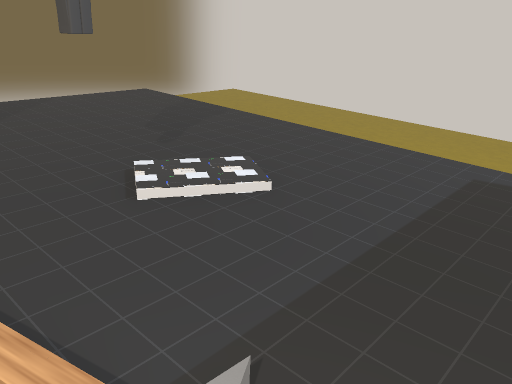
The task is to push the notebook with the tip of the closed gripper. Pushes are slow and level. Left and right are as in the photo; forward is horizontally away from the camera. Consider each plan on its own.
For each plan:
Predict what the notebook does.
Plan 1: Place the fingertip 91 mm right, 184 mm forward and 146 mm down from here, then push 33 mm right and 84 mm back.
It slides, and turns clockwise by about 35° (seen from above).
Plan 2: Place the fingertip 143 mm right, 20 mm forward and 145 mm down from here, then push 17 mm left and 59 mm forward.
It slides, and turns counterclockwise by about 15° (seen from above).
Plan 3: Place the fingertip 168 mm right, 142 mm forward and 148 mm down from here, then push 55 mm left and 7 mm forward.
It slides, and turns counterclockwise by about 20° (seen from above).
